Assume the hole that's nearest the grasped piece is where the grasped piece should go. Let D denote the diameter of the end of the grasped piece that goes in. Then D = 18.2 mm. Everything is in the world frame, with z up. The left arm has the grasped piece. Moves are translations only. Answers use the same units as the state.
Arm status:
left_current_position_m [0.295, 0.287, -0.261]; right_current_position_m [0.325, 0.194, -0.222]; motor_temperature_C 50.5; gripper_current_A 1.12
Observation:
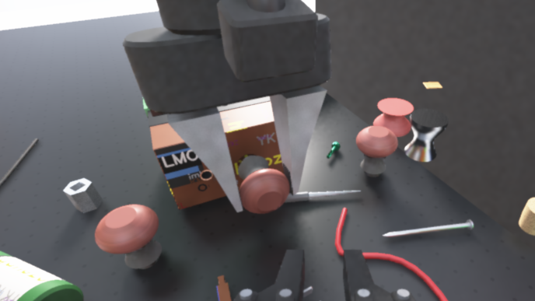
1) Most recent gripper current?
1.12 A
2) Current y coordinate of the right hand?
0.194
